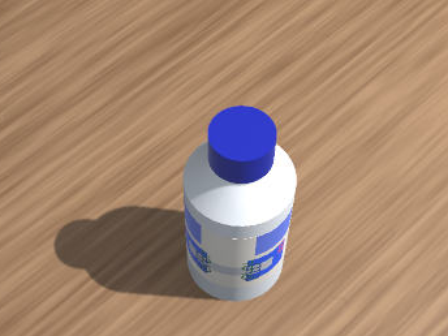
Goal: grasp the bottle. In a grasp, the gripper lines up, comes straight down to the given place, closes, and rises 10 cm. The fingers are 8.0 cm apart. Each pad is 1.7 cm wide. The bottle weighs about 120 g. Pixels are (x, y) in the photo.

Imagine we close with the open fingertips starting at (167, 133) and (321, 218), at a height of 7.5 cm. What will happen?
It's held firmly, and lifts cleanly.
